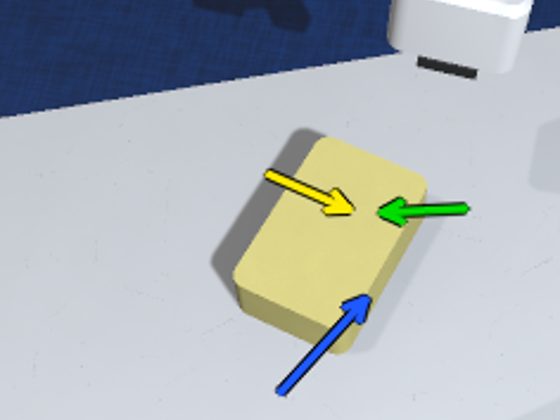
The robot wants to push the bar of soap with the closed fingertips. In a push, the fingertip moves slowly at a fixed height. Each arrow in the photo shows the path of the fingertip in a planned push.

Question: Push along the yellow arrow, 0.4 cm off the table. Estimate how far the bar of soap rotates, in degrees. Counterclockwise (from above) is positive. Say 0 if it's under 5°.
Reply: -29
